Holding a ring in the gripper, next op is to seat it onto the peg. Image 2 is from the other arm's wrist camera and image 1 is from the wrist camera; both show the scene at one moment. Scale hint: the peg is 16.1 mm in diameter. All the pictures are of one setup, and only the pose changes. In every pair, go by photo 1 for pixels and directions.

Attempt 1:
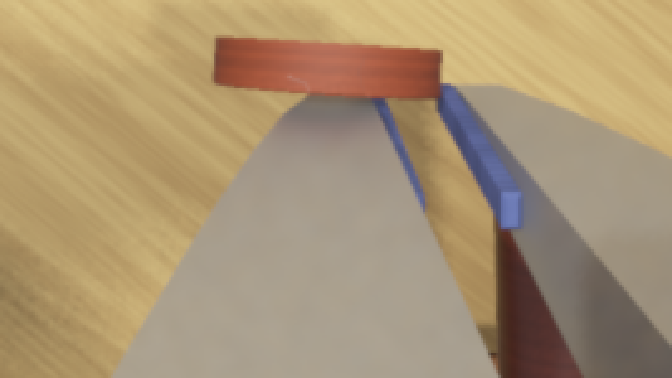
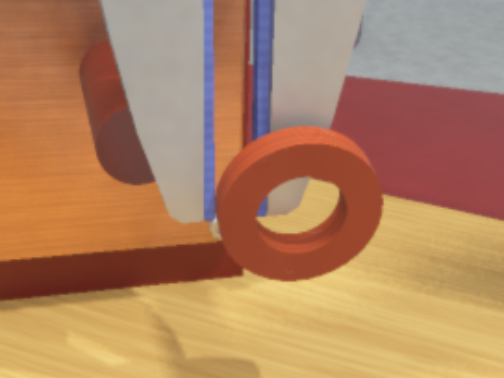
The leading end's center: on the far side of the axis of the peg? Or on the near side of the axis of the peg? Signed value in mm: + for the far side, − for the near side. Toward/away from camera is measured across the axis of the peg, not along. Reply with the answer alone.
+5.0
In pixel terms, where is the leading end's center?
[326, 90]
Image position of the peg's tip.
[553, 159]
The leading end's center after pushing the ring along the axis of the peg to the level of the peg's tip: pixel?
[327, 145]

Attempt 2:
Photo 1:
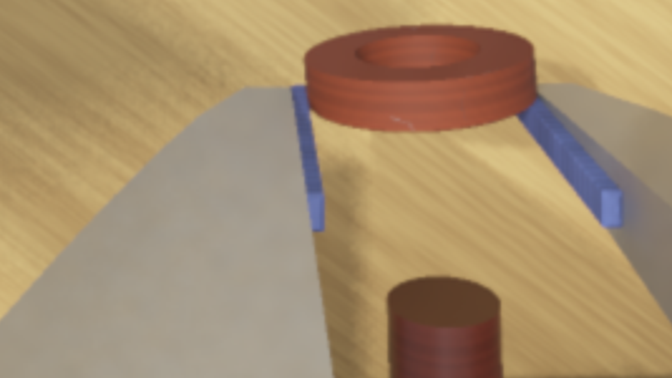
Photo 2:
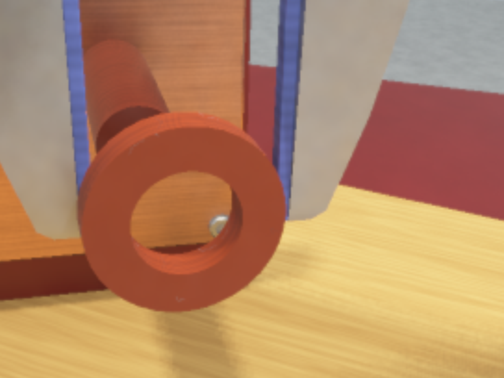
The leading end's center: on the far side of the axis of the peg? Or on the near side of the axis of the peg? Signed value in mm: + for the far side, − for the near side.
-2.1
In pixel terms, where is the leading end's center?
[420, 96]
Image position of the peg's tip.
[443, 300]
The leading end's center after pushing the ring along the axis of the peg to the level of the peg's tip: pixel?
[426, 306]
